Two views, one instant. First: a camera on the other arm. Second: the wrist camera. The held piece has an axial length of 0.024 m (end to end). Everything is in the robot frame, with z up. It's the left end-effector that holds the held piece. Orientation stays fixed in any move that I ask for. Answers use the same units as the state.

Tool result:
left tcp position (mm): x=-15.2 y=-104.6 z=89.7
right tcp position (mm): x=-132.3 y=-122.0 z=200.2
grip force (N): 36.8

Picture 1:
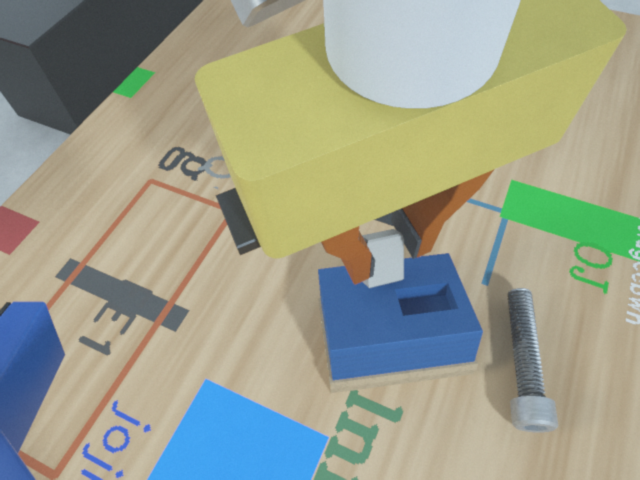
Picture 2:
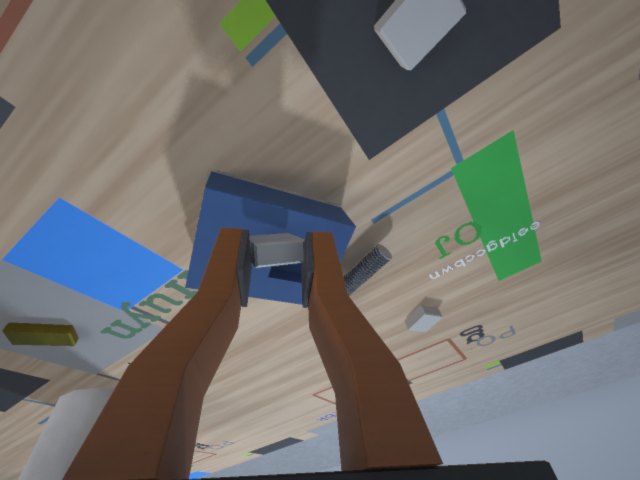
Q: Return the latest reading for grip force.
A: 36.8 N
